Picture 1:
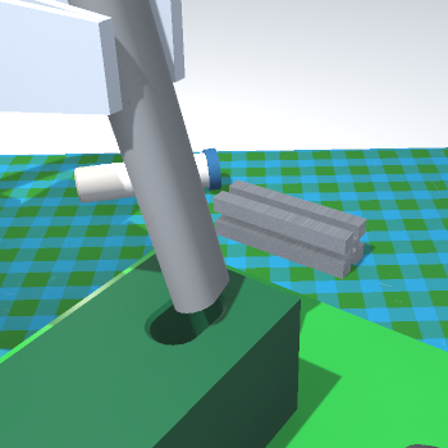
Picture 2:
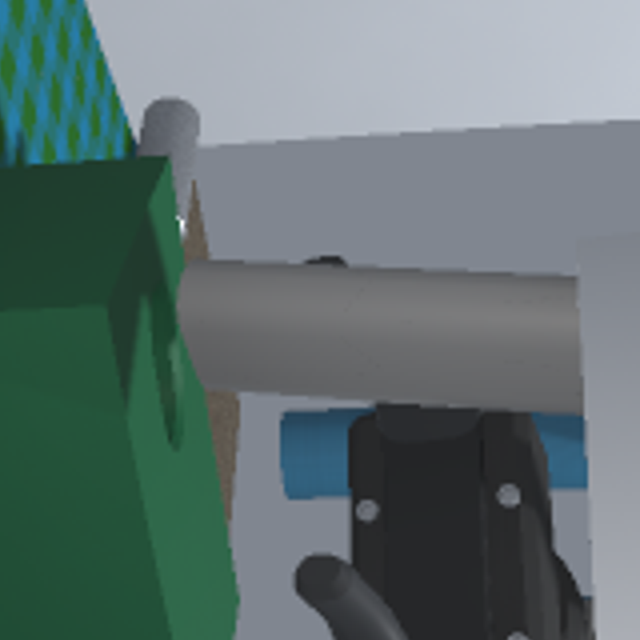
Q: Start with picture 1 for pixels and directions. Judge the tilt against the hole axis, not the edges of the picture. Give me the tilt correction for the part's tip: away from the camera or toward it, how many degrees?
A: Away from the camera, 11°
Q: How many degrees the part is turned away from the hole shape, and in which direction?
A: 16° counterclockwise
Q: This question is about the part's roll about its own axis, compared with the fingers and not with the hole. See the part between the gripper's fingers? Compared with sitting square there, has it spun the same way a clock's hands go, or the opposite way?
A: It has spun the opposite way to a clock's hands, by 9°.
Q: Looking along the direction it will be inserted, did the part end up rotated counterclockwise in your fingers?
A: Yes
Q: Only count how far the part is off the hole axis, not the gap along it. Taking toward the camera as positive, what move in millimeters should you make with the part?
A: 2.0 mm
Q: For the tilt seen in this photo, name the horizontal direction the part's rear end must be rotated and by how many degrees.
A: Right, 11°
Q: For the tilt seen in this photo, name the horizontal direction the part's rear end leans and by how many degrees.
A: Left, 11°
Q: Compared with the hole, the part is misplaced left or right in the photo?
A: Right
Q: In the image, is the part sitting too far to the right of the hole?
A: Yes
